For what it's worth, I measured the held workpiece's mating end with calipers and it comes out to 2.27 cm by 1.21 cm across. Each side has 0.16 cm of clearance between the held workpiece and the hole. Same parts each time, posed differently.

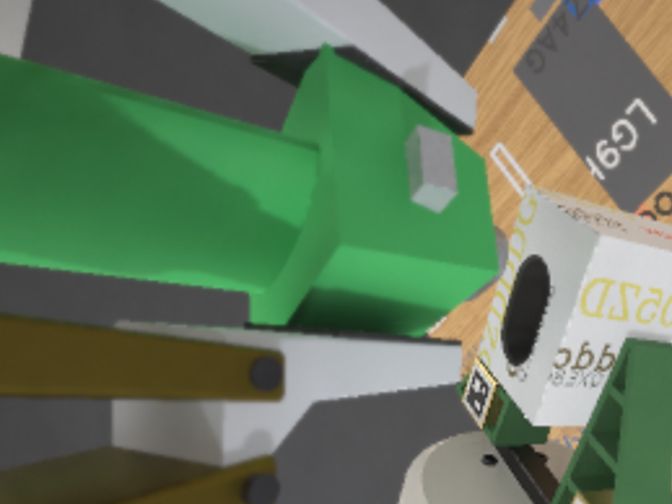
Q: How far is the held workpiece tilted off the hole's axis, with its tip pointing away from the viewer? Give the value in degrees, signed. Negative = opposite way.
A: +2.3
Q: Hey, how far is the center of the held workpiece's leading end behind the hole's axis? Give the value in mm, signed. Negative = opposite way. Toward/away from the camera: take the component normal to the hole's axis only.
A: -3.5
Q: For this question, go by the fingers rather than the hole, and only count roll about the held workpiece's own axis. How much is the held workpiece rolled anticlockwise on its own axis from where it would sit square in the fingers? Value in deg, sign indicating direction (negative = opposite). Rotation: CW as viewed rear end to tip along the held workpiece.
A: +21.4
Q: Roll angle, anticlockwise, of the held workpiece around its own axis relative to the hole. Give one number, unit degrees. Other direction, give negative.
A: -42.9
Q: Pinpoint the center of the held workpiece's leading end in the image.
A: (483, 266)

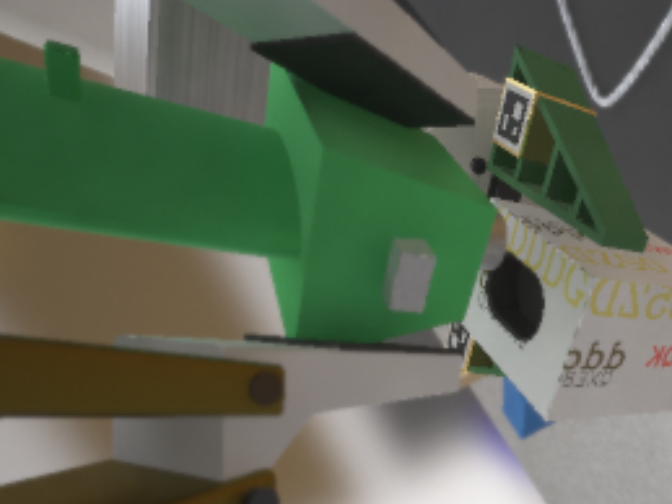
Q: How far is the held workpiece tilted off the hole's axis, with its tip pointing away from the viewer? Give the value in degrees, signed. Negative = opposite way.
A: -4.2
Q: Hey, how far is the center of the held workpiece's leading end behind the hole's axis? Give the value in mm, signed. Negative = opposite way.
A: -4.2
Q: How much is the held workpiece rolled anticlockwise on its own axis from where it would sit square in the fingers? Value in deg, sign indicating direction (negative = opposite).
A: -31.1
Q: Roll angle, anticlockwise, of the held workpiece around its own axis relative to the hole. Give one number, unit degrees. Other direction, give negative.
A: -4.2
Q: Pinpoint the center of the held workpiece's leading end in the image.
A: (486, 231)

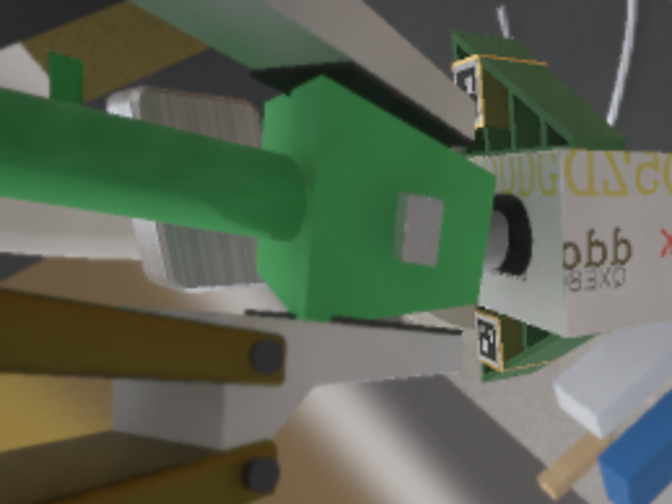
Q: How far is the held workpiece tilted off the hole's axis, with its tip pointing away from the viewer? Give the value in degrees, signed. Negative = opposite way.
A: +0.8
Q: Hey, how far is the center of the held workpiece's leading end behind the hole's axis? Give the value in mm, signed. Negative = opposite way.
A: -1.8
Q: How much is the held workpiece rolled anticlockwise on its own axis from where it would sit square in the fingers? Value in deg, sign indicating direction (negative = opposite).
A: -11.6
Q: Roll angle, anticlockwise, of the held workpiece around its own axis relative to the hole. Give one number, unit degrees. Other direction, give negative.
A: -2.1
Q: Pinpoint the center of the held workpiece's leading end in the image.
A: (486, 238)

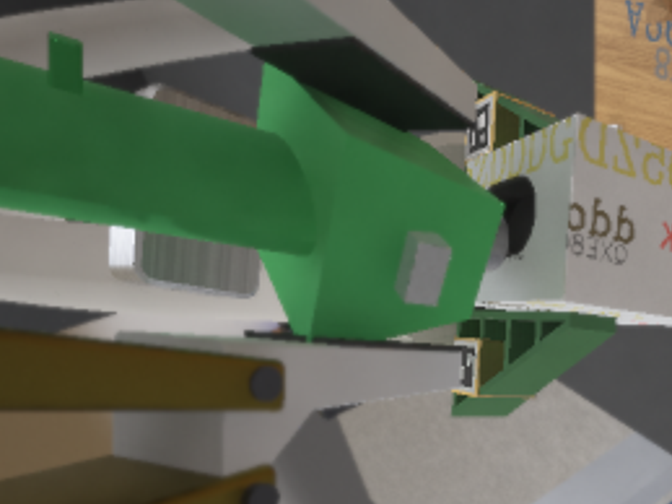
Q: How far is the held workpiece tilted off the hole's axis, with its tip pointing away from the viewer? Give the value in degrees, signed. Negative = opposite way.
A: +2.0
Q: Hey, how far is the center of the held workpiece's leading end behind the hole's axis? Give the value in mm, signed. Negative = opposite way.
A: -1.5
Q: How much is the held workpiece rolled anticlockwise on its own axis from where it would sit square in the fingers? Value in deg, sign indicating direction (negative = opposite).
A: -27.0
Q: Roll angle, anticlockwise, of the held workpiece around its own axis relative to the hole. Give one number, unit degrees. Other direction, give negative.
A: -27.0
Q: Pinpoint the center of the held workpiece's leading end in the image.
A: (484, 234)

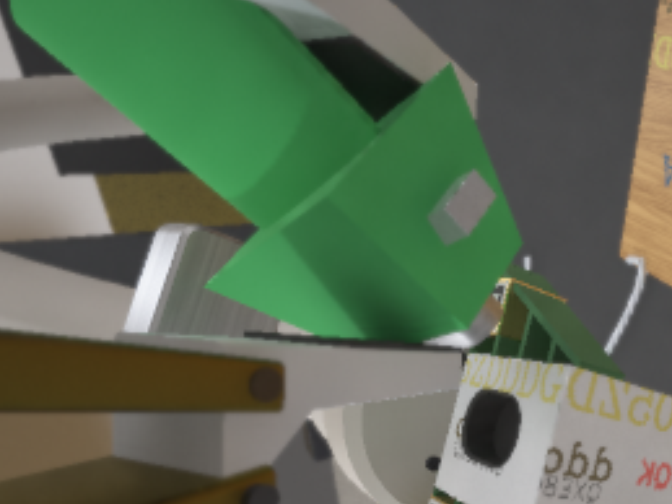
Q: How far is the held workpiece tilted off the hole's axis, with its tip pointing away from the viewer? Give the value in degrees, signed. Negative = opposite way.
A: +0.8
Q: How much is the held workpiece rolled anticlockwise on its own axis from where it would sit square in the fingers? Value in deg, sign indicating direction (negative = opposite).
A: +14.1
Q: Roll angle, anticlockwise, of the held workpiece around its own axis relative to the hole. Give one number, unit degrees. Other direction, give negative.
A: +14.9
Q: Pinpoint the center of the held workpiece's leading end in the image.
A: (469, 330)

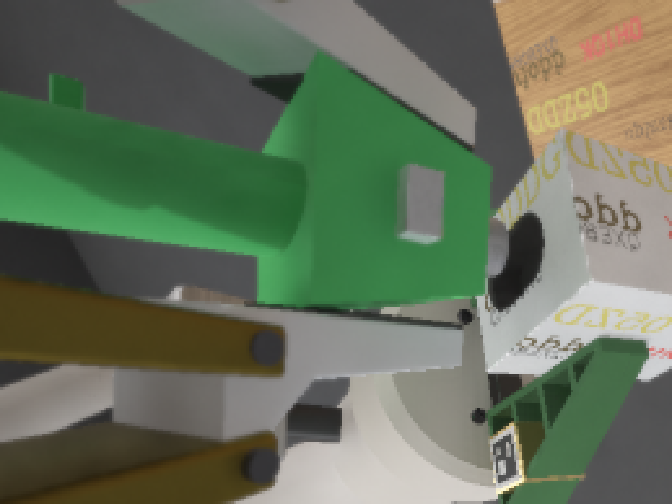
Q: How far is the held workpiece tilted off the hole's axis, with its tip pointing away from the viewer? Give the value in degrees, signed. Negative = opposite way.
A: 0.0
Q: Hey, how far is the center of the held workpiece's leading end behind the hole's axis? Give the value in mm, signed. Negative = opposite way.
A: -2.0
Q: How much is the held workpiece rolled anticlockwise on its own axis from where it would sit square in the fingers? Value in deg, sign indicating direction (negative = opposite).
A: +1.9
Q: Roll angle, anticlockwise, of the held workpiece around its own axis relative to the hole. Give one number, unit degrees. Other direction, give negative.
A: -24.0
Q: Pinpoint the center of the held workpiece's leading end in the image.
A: (485, 251)
